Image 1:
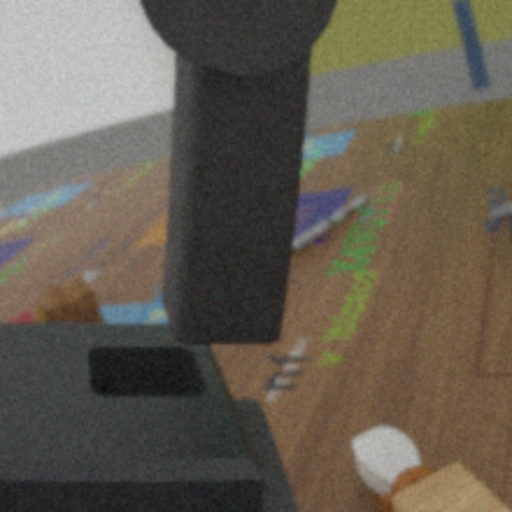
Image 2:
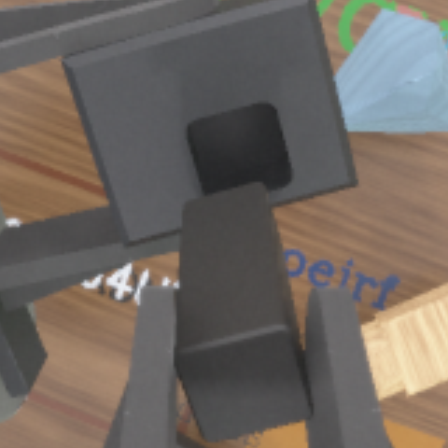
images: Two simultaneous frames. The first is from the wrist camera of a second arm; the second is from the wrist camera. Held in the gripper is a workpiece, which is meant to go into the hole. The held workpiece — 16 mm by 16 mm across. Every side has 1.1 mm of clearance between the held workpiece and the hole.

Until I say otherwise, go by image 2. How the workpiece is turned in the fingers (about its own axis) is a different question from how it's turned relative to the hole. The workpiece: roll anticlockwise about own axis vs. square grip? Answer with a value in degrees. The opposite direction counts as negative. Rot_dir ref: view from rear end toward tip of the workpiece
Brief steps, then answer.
Across its tip, its midline runs from (195, 238) to (272, 218)
Square in the fingers, that would run from (194, 228) to (273, 228)
So it's rolled about 17° anticlockwise
=> 17
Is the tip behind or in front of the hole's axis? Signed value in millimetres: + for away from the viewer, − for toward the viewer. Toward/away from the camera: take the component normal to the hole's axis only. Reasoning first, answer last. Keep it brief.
Image 2: tip at (233, 228), hole at (240, 154)
Image 1: tip at (218, 322), hole at (145, 370)
Let g be the gap along the axis, d the offset away from image 2's camera, and s the offset to the right in image 2
s ≈ -3.5 mm
In image 2 it looks 13.4 mm out along the axis: 0.31 g + 0.95 d + 0.03 s = 13.4
In image 1 it looks 7.9 mm out along the axis: 0.9 g + 0.01 d + 0.44 s = 7.9
Solving: g = 10.4 mm, d = 10.8 mm
=> 10.8
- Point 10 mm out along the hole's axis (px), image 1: (148, 313)
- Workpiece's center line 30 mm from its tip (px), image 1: (235, 125)
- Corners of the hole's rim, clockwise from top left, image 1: (88, 346), (191, 346), (209, 396), (90, 396)
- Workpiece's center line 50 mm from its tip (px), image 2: (244, 376)
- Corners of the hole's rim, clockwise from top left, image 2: (181, 123), (274, 98), (296, 184), (207, 208)
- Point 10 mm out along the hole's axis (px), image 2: (243, 171)
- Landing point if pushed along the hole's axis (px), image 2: (230, 207)
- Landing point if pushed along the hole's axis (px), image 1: (212, 383)
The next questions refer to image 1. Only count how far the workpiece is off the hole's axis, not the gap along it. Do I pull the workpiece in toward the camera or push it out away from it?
Push it out away from the camera, 2.8 mm.
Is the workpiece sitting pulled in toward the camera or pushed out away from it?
Pulled in toward the camera, 2.8 mm.
